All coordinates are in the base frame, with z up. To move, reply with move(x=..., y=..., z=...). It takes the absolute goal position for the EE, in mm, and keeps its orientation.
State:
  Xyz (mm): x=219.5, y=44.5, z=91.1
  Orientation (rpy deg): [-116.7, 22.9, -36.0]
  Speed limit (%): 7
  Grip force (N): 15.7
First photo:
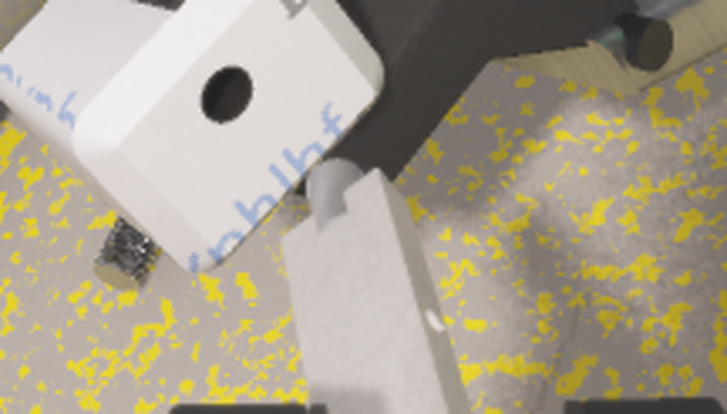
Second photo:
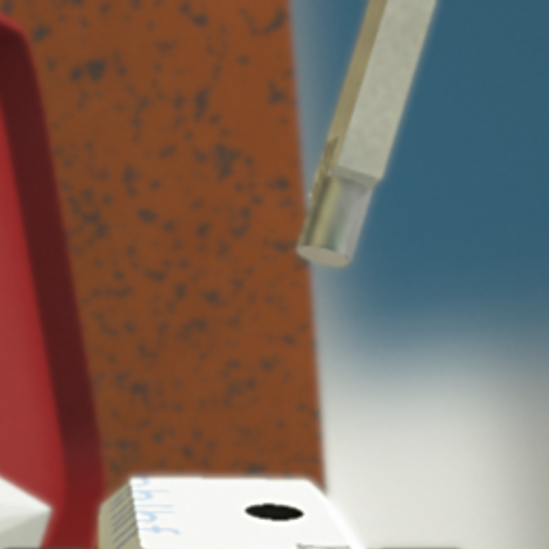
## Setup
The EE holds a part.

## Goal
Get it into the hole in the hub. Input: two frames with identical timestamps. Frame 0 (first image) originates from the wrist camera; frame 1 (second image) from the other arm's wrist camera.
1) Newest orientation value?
[-116.7, 22.9, -36.0]
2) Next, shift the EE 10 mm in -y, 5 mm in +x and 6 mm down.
move(x=224.5, y=34.5, z=85.1)
